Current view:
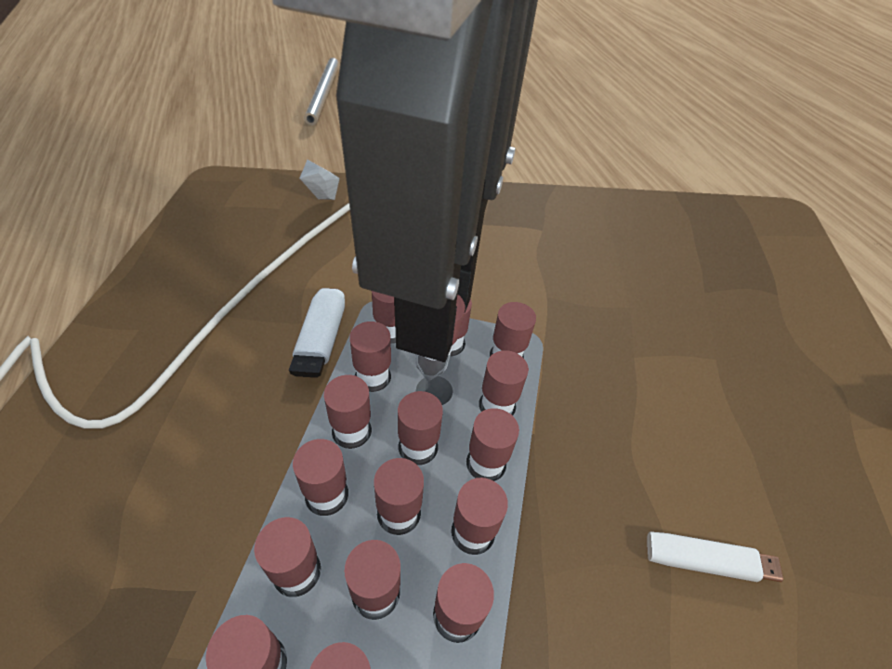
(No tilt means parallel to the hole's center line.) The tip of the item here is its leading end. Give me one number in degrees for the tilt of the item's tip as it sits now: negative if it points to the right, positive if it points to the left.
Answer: +3.5°
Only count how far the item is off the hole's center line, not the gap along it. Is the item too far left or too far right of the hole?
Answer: left
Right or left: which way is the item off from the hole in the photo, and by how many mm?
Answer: Left, 2.5 mm
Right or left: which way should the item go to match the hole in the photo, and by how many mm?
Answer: Right, 2.5 mm
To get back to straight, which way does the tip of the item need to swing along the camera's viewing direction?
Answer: Toward the camera
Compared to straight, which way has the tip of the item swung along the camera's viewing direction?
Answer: Away from the camera
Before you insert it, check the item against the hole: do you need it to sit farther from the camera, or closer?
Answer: Closer
